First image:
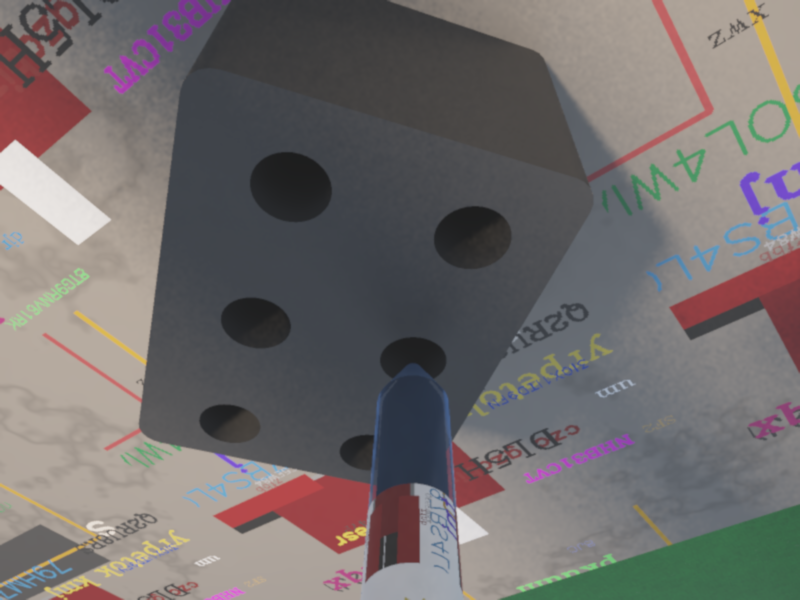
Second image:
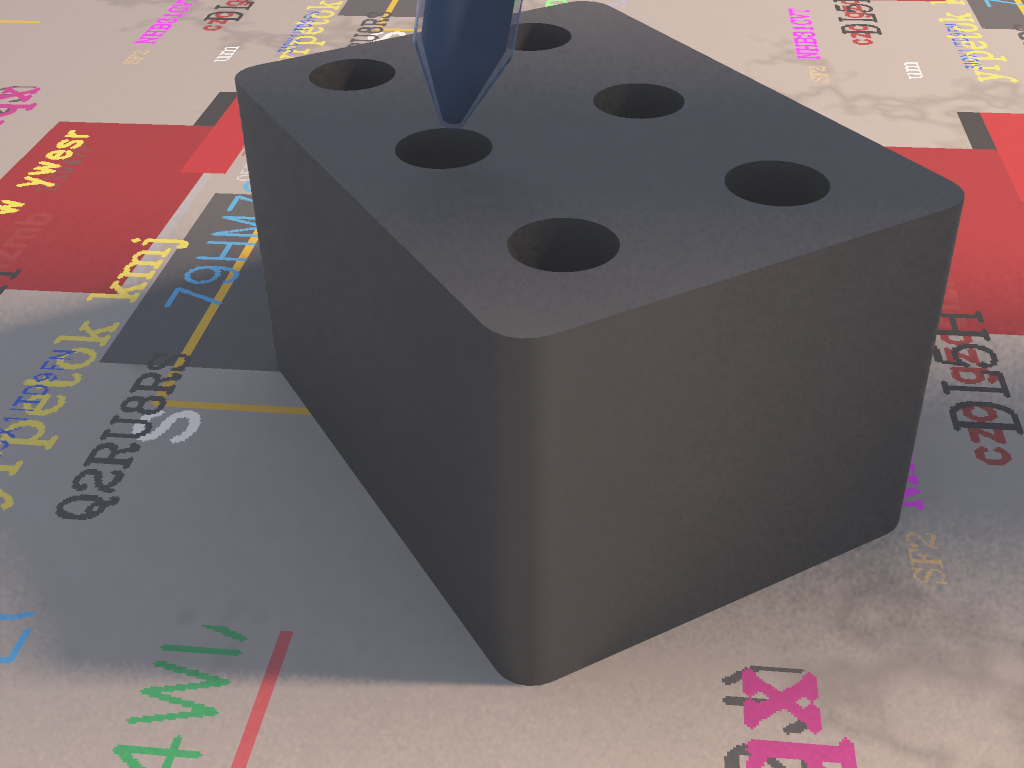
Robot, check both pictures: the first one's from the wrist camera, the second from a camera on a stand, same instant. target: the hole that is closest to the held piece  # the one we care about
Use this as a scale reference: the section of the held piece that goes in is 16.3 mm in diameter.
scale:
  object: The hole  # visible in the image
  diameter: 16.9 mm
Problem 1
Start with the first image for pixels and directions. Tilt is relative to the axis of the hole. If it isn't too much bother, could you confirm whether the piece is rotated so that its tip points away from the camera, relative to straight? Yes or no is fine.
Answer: Yes

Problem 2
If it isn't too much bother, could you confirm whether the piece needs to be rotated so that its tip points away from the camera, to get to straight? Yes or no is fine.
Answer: No

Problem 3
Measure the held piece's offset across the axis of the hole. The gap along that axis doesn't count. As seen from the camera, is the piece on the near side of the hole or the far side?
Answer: near

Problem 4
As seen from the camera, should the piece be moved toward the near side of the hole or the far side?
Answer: far
